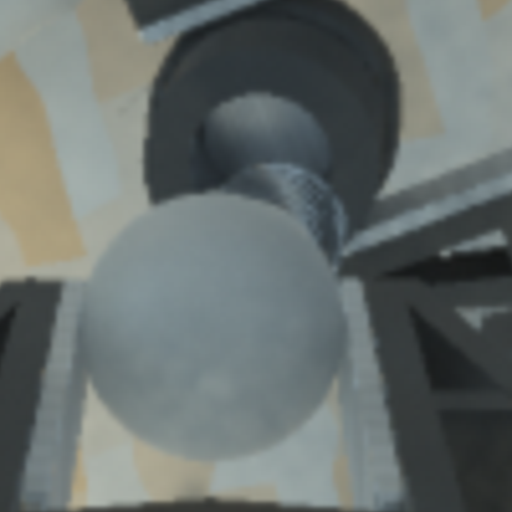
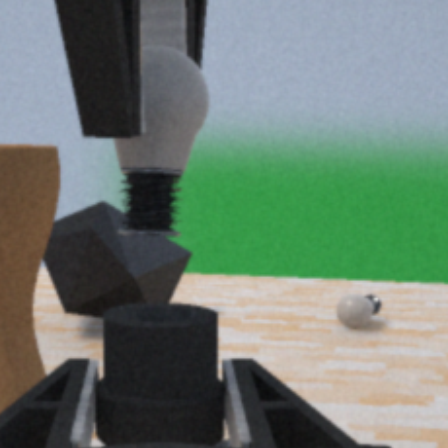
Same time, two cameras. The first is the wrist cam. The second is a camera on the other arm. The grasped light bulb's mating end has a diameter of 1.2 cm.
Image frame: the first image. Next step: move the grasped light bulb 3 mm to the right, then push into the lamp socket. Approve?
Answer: No. That move goes the wrong way. Tilt the grasped light bulb's tail end 7° to the right and 2° nearer to the camera, pivoting on its leading end. Move the grasped light bulb 3 mm to the left. Then slide it straight in.
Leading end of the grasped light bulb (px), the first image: (280, 226)
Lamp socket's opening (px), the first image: (260, 164)
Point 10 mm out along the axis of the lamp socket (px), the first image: (250, 196)
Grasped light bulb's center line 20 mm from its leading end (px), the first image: (226, 305)
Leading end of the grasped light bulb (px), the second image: (149, 235)
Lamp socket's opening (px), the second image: (160, 314)
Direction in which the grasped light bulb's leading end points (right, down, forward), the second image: [-0.05, 1.00, 0.02]
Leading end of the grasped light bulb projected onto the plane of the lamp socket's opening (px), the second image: (149, 316)
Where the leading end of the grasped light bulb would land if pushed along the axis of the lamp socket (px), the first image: (293, 176)
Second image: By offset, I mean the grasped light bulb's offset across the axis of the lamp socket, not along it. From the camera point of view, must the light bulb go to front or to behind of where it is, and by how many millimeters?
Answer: To behind, 2 mm
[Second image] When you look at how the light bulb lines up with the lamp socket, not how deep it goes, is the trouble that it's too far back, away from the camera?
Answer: No
